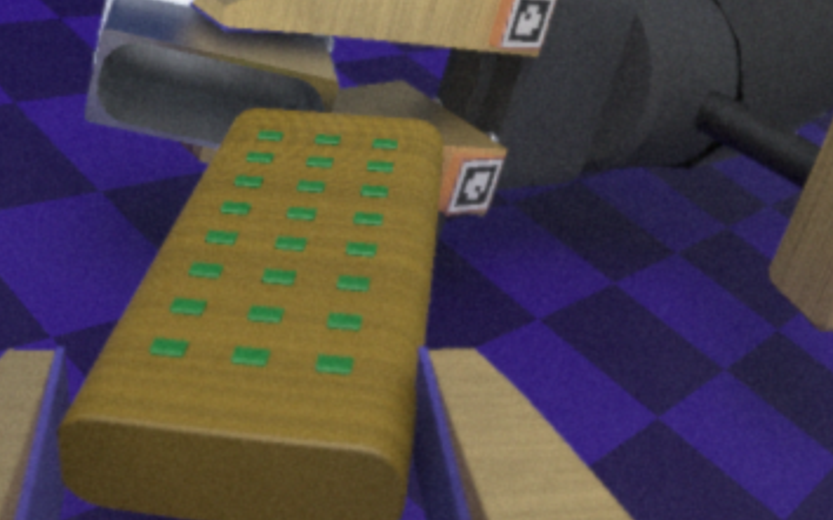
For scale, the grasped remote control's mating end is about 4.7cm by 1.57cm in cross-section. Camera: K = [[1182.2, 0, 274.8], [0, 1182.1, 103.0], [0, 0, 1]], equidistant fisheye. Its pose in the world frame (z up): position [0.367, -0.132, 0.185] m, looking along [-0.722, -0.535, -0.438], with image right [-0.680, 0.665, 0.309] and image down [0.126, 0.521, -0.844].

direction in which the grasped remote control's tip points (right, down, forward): [0.17, -0.33, 0.93]

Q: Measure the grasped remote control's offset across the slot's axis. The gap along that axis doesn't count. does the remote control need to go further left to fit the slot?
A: yes

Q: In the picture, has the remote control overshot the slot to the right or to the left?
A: It has overshot to the right.
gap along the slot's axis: 6 mm
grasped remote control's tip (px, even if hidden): (336, 146)
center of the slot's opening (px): (210, 100)

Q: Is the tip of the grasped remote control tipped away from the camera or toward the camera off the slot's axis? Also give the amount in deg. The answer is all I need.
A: away, 2.3 deg

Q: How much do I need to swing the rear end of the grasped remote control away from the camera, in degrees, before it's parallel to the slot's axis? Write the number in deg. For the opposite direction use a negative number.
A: 2.3

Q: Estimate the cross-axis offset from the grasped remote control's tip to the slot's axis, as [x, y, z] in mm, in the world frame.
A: [20.6, -20.1, -0.1]

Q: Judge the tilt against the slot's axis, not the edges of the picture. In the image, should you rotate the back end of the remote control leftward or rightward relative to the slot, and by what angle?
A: Rightward, 11.6°

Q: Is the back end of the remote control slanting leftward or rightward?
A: It slants leftward.

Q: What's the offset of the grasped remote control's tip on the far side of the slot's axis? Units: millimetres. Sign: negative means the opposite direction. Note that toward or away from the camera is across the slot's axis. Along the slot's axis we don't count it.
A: 11
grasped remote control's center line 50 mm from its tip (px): (303, 247)

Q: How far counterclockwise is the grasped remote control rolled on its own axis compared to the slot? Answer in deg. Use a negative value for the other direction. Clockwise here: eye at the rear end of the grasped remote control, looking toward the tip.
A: 13.5

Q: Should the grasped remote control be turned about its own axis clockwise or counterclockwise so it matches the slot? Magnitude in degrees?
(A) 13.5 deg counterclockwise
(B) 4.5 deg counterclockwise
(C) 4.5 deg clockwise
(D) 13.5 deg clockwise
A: D

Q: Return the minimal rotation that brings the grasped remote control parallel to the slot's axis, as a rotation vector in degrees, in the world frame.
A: [1, -3, 11]

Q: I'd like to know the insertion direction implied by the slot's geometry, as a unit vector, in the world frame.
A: [-0.69, -0.71, -0.12]

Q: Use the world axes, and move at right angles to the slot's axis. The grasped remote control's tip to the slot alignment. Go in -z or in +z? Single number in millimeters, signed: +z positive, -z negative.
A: 0
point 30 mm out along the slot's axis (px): (208, 154)

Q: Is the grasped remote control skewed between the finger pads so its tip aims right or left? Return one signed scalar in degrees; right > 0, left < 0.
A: 11.2
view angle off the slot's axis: 20.7 deg
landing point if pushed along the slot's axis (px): (334, 135)
